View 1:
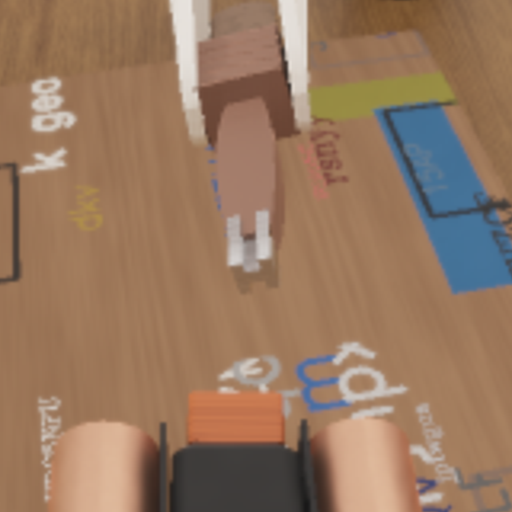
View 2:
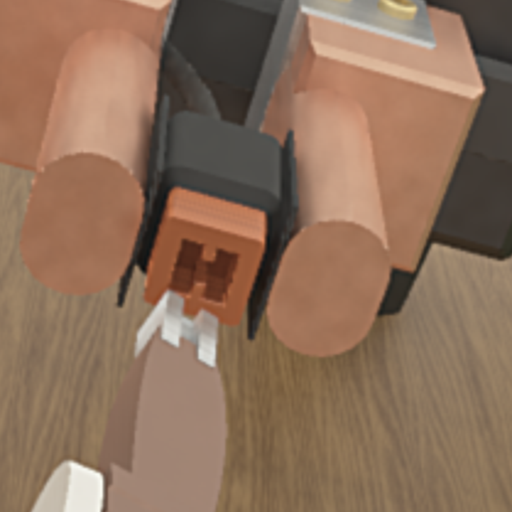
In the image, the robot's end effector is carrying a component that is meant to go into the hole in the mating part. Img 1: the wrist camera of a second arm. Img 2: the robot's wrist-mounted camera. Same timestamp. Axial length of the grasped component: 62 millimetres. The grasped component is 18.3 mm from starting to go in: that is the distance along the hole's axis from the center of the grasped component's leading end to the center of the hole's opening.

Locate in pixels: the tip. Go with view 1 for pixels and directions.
(254, 276)
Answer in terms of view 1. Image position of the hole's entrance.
(234, 422)
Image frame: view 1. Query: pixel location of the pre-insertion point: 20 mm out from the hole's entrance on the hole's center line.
(232, 292)
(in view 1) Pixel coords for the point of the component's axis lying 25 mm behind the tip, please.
(249, 148)
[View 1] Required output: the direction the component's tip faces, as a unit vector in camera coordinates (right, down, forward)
[-0.01, 0.66, -0.75]
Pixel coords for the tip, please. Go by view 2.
(178, 324)
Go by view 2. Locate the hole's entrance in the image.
(203, 272)
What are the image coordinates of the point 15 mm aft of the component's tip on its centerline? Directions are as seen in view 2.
(166, 418)
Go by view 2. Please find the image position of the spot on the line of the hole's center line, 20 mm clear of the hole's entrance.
(191, 381)
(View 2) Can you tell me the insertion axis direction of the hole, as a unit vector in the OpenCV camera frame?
[0.01, -0.50, 0.87]
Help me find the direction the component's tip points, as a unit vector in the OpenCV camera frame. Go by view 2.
[0.00, -0.49, 0.87]
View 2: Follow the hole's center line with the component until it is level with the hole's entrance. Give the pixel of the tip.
(190, 228)
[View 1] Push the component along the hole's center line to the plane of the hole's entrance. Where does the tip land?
(259, 397)
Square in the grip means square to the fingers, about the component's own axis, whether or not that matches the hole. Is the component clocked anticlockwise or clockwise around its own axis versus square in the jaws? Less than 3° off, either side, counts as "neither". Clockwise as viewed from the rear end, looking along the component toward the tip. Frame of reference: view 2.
clockwise
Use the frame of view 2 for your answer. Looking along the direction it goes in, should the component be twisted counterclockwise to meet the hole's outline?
Yes.
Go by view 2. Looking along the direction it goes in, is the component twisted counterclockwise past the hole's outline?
No.
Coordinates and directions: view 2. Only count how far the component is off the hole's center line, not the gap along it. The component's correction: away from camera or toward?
Away from the camera.
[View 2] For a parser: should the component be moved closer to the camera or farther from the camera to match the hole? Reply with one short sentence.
It should be moved farther from the camera.
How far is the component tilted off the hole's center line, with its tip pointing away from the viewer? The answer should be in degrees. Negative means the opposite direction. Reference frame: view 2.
0
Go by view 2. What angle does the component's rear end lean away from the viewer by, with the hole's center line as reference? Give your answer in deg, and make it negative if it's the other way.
0
